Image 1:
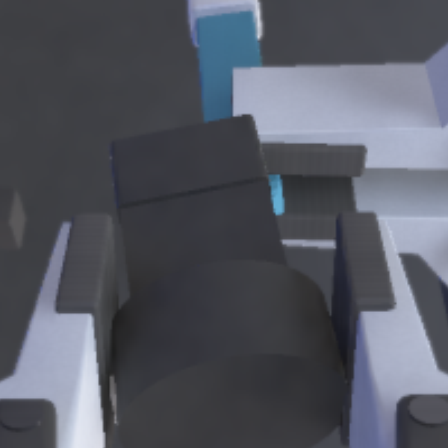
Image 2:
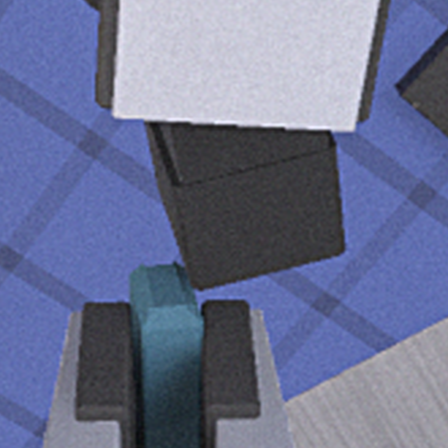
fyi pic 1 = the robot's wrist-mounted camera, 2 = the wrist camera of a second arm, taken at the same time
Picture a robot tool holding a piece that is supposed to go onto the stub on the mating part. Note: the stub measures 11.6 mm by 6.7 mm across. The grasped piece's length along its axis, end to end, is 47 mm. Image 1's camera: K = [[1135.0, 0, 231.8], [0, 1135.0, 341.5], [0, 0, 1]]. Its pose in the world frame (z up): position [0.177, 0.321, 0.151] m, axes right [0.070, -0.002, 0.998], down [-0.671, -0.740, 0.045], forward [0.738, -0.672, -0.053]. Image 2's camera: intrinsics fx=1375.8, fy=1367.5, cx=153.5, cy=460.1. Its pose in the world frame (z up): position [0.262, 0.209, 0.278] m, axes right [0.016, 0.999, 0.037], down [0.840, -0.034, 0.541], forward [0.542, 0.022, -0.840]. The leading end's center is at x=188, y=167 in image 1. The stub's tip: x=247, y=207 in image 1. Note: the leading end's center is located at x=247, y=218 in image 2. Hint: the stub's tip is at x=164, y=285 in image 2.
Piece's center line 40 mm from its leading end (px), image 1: x=227, y=374
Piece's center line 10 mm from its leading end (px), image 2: x=236, y=142
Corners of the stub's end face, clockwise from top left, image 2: x=136, y=263, x=179, y=259, x=194, y=307, x=149, y=312
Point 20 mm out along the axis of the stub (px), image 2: x=163, y=114
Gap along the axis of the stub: 3 mm
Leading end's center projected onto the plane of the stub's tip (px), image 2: x=246, y=237
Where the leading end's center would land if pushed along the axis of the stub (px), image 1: x=188, y=158
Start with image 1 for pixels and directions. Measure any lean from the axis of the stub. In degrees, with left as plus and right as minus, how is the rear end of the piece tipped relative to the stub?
-5°
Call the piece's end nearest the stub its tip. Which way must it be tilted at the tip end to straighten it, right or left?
right
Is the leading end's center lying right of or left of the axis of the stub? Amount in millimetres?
Left, 9 mm
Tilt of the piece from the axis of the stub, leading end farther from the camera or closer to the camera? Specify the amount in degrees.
Closer, 10 deg
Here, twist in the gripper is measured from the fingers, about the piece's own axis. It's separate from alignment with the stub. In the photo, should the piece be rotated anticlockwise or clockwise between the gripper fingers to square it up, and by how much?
It should be rotated 7° clockwise between the fingers.
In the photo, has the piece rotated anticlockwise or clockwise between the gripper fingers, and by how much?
It has rotated 7° anticlockwise between the fingers.
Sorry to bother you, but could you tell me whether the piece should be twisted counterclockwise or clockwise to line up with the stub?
Clockwise
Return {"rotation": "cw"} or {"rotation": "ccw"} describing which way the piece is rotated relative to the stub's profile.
{"rotation": "ccw"}
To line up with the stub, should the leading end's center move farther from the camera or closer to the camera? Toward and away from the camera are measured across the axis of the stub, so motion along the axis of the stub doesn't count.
Farther
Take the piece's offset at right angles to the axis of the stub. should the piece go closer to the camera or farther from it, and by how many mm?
farther from the camera, 10 mm
